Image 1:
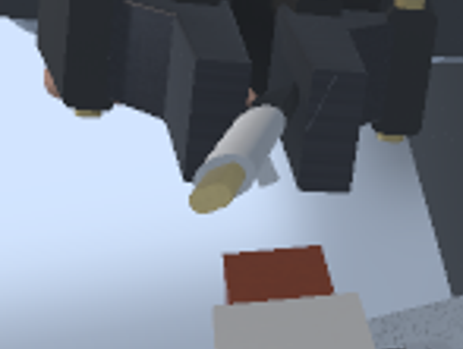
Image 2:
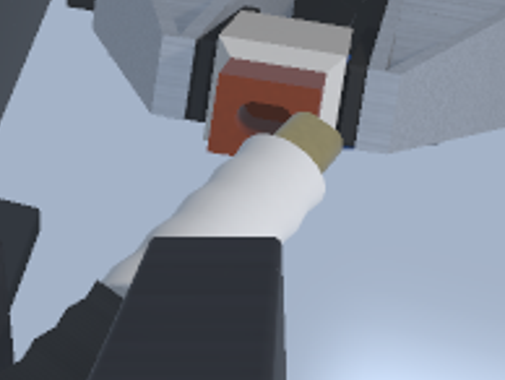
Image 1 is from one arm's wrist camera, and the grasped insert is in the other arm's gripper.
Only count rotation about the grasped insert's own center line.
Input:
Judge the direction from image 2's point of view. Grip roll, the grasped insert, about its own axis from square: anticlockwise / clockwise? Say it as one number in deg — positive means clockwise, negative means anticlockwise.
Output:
31
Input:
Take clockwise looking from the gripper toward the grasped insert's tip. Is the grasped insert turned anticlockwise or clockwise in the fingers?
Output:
clockwise
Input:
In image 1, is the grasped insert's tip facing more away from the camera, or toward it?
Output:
toward
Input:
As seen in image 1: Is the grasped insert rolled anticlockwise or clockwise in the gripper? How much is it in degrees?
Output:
anticlockwise, 31 degrees
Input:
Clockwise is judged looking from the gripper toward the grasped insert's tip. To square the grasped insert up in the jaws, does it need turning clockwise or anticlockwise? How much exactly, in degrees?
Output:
anticlockwise, 31 degrees
